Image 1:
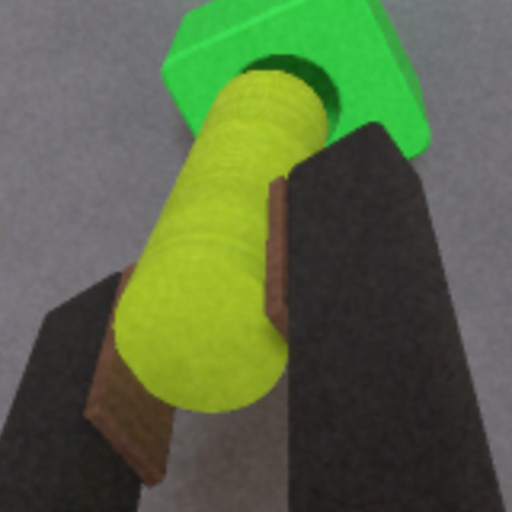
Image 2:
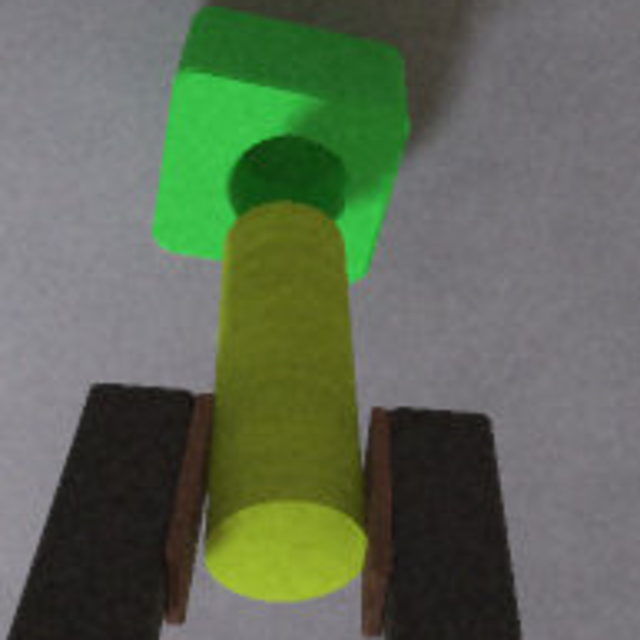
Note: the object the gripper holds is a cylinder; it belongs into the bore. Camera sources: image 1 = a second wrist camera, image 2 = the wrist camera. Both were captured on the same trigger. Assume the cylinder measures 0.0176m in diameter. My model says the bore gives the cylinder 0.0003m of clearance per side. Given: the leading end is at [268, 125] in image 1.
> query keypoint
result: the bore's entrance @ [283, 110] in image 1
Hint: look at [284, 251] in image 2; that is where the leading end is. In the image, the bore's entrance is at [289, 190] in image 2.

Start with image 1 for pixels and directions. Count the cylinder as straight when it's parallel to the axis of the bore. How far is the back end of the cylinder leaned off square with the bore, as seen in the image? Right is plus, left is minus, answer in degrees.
-4°
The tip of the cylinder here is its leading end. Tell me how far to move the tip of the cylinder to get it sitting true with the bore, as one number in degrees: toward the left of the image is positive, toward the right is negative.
4°
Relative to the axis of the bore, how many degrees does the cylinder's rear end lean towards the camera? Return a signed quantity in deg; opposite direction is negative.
+1
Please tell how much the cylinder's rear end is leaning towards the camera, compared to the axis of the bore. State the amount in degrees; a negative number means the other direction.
+1
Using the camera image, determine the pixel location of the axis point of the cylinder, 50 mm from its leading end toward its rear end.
[204, 325]
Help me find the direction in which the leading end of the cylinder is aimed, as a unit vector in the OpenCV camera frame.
[0.12, -0.29, 0.95]
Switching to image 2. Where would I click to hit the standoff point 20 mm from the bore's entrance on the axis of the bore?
[284, 267]
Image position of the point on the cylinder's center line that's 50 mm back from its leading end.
[286, 538]
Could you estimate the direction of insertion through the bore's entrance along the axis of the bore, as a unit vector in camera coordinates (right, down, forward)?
[-0.03, -0.59, 0.81]
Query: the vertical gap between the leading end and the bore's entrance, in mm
11.7 mm
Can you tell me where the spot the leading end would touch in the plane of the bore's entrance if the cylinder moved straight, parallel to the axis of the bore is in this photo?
[287, 208]
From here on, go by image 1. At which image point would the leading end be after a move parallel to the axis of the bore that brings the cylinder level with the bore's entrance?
[272, 94]
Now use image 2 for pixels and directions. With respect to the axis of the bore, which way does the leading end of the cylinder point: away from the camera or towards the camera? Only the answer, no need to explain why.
Towards
